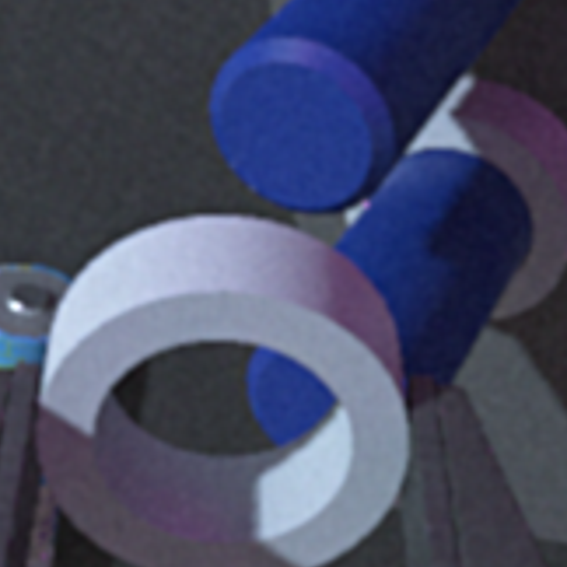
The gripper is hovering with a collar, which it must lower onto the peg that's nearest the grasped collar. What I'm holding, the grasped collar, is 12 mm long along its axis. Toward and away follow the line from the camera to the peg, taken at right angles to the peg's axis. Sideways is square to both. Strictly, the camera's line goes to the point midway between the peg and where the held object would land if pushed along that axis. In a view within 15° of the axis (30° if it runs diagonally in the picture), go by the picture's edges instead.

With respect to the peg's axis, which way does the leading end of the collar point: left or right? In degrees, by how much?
left, 20 degrees
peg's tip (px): [293, 136]
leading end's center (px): [223, 362]
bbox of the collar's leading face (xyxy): [50, 215, 398, 496]
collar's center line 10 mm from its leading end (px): [221, 429]
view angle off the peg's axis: 36 degrees
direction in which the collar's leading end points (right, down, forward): [0.06, -0.46, 0.88]
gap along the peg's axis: 36.0 mm
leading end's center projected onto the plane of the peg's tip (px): [358, 187]
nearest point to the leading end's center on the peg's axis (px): [148, 301]
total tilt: 24 degrees
